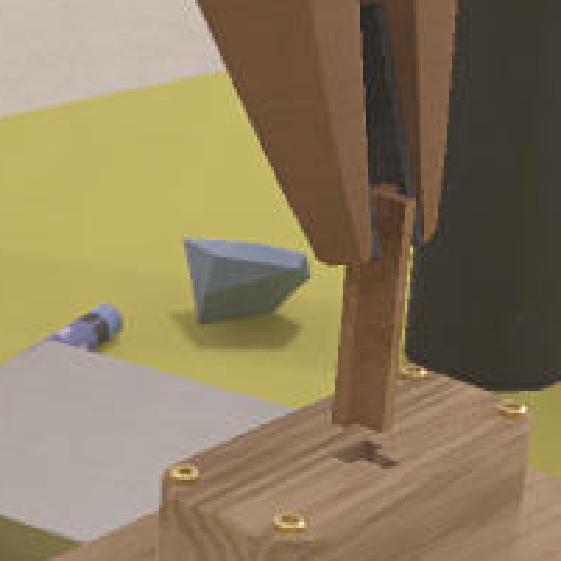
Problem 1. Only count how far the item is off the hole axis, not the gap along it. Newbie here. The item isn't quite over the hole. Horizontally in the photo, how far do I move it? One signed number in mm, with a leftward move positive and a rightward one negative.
-1.2 mm
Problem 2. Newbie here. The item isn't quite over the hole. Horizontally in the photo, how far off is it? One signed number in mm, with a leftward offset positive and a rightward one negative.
+1.2 mm
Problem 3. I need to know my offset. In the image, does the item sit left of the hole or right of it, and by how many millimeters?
Left of it, 1.2 mm
